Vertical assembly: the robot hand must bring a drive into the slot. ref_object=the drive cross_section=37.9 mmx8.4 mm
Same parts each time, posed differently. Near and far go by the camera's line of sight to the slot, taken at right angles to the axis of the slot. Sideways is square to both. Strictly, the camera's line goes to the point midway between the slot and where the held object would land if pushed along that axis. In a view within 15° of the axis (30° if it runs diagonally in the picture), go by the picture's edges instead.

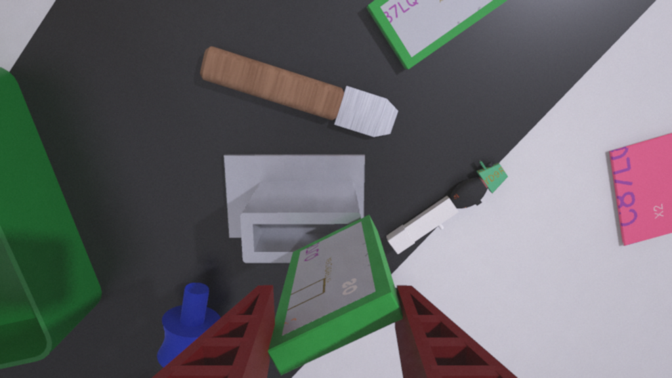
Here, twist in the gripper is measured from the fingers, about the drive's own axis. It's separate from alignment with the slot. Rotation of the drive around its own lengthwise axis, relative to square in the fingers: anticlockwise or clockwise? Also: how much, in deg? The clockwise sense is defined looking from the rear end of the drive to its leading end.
Anticlockwise, 27.1°
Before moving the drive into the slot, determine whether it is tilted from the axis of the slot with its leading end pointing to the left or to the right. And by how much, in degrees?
Right, 0.8°
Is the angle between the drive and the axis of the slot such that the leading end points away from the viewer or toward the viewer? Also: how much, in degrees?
Away, 3.6°
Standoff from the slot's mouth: 3.1 mm

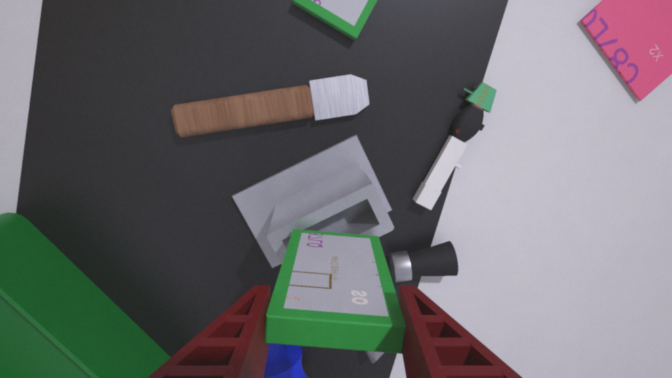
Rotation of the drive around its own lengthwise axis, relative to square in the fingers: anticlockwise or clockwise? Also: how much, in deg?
Clockwise, 4.9°
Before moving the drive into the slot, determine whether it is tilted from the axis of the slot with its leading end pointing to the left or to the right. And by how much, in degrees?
Right, 3.4°
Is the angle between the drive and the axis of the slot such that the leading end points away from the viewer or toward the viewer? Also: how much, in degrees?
Away, 1.3°
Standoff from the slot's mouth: 4.4 mm

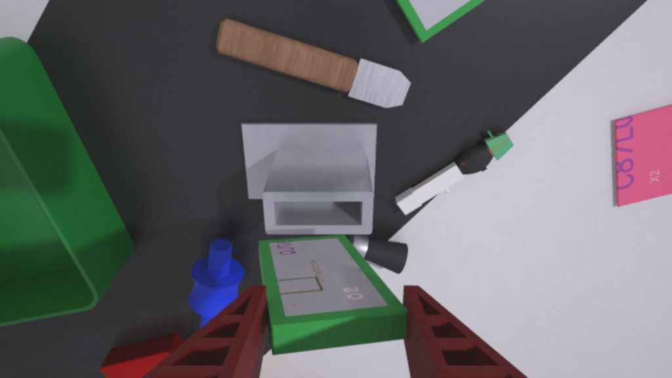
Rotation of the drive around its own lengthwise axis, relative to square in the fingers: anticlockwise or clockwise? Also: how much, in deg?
Anticlockwise, 0.8°
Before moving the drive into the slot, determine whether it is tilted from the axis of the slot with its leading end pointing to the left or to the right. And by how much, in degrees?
Left, 10.1°
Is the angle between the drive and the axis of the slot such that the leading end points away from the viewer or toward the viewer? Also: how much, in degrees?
Away, 18.0°
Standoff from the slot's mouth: 26.0 mm

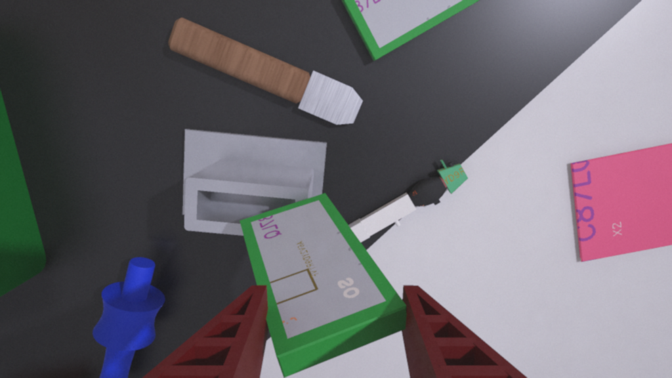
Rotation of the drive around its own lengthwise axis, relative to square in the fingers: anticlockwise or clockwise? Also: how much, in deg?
Anticlockwise, 11.3°
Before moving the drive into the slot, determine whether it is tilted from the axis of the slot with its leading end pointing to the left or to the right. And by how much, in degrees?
Left, 21.6°
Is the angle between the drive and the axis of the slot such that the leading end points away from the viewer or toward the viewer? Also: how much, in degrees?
Toward, 0.9°
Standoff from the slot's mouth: 5.8 mm

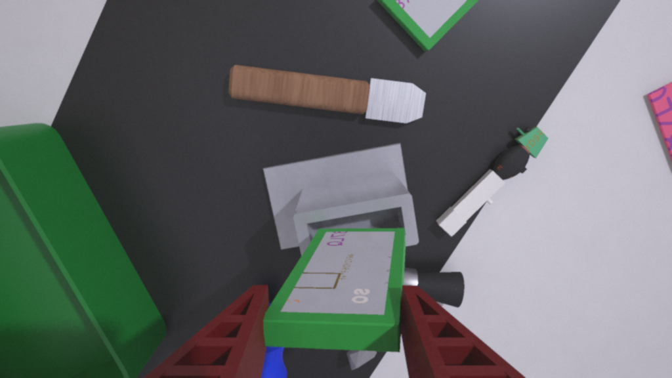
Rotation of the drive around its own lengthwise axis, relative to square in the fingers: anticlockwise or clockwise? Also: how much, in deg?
Anticlockwise, 3.6°
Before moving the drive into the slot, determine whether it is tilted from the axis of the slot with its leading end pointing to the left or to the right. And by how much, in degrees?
Right, 9.9°
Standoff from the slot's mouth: 4.2 mm

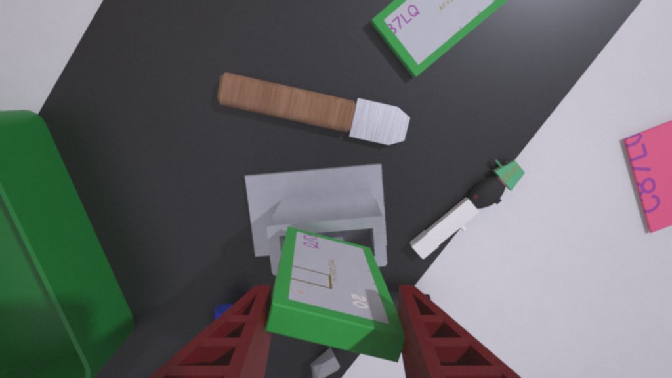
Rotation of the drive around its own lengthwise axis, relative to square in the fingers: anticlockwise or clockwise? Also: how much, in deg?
Clockwise, 15.9°
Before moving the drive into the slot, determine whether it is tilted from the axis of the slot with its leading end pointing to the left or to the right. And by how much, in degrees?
Left, 2.8°
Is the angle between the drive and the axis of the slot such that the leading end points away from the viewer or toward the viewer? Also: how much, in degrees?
Away, 1.9°
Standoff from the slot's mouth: 5.9 mm

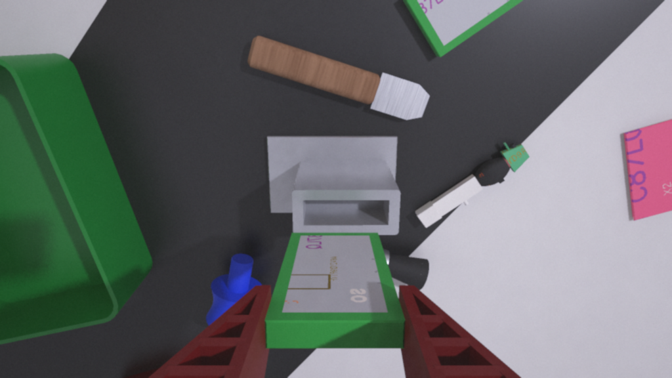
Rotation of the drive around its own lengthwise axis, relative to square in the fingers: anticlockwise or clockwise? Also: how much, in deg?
0.0°
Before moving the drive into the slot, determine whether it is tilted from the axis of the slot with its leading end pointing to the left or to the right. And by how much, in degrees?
Right, 0.1°
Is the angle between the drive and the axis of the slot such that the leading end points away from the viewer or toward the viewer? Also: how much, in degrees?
Away, 6.7°
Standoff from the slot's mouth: 27.5 mm

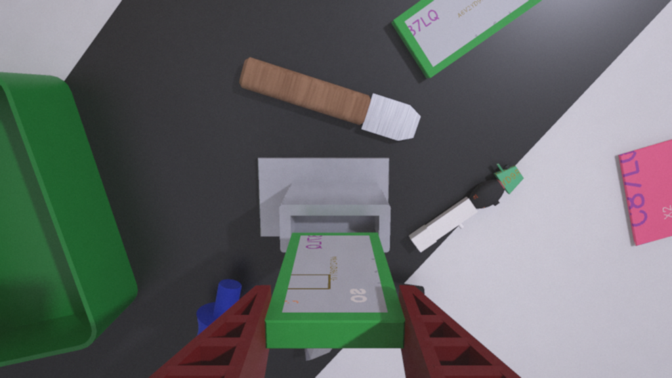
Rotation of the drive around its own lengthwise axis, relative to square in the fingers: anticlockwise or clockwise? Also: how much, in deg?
0.0°
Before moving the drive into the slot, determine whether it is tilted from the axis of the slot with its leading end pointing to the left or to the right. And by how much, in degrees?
0.0°
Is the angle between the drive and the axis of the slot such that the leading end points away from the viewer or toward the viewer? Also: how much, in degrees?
0.0°
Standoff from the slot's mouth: 18.9 mm
